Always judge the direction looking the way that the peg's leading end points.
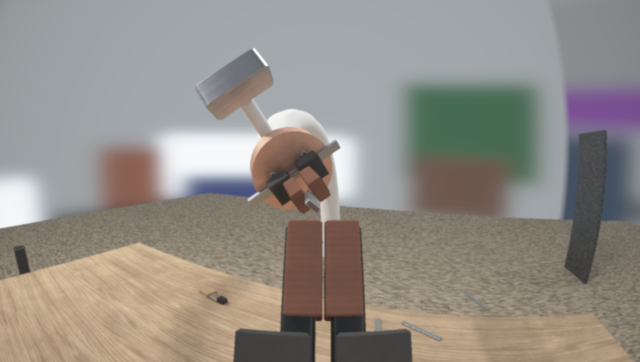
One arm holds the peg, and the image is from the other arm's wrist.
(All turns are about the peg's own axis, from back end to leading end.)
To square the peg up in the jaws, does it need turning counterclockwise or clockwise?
counterclockwise

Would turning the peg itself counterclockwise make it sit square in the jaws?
yes
